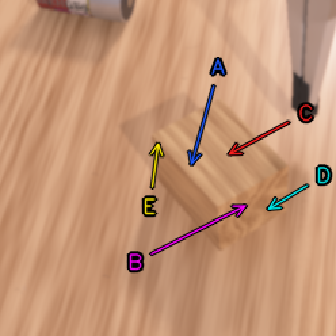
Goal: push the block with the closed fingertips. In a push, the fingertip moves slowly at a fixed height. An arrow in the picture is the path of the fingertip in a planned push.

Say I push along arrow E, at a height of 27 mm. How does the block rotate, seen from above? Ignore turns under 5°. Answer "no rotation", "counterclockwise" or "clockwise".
clockwise

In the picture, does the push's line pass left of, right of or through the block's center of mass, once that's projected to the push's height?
Left of it

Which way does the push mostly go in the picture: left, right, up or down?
up
